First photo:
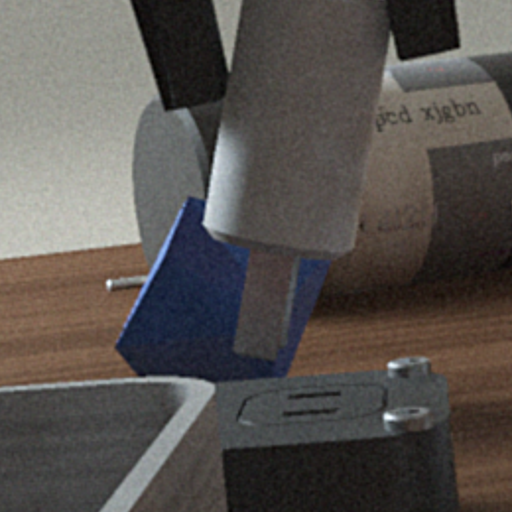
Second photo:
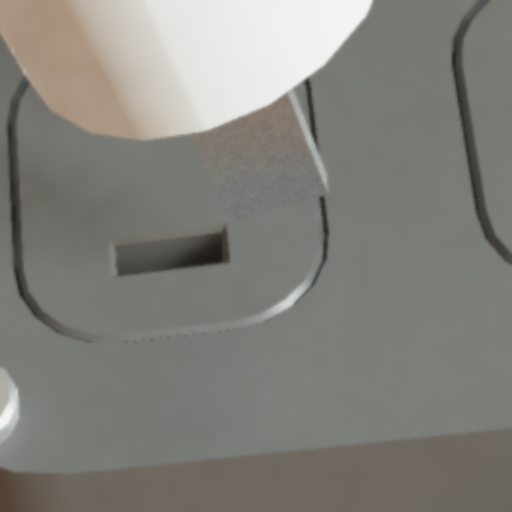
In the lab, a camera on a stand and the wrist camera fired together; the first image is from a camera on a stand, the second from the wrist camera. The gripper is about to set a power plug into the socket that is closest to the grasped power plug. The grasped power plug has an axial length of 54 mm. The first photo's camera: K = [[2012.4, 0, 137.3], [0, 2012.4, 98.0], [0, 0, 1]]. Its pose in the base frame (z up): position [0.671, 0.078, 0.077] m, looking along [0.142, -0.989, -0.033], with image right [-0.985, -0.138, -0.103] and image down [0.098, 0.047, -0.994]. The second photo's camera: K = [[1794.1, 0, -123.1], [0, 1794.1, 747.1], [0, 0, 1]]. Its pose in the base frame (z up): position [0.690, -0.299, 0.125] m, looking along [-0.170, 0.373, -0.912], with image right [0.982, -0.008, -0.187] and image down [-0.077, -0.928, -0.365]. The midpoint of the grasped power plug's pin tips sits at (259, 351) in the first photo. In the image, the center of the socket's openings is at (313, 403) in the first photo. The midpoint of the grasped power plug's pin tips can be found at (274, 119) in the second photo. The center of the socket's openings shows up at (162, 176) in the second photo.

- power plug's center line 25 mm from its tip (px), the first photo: (287, 185)
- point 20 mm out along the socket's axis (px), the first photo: (299, 268)
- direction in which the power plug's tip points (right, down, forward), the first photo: [-0.16, 0.98, 0.05]
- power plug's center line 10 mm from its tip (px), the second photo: (231, 18)
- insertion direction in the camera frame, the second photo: [0.19, 0.37, 0.91]
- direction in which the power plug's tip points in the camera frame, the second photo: [0.44, 0.32, 0.84]
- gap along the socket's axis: 7.8 mm
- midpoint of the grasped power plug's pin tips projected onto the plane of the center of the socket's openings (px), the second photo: (272, 197)
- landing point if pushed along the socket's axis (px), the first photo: (264, 403)
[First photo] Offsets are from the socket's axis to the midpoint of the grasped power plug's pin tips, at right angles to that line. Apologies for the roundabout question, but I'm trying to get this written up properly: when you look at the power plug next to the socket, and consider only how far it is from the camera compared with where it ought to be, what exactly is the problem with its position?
It's too far from the camera
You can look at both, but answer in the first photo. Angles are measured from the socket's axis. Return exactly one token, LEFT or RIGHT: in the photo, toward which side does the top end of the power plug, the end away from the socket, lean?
RIGHT
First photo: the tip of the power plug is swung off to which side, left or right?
left
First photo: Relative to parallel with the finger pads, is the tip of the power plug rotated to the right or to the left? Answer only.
left
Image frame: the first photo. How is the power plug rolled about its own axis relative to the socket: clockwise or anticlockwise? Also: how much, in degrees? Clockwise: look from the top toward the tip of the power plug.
2 degrees clockwise
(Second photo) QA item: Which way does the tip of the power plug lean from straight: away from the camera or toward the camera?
The tip leans 2° away from the camera.
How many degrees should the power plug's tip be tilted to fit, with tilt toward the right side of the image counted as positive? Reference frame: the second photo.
-15°
